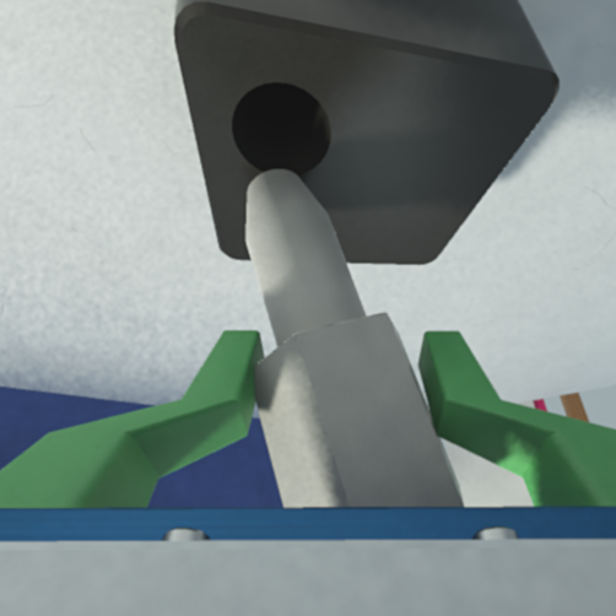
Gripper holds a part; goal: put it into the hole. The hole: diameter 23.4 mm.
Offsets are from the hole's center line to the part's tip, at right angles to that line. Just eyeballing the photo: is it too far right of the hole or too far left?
It's too far left.
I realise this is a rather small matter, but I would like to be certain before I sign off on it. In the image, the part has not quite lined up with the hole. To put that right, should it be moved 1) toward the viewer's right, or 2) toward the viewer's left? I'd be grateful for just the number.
1
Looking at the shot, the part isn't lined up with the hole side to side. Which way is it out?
Left
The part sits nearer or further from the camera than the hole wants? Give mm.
Further, 14.5 mm.
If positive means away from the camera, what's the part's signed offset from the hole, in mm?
+14.5 mm
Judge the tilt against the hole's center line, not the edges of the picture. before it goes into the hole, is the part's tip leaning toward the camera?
yes
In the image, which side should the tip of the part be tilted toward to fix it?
Right
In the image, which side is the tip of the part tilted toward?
Left
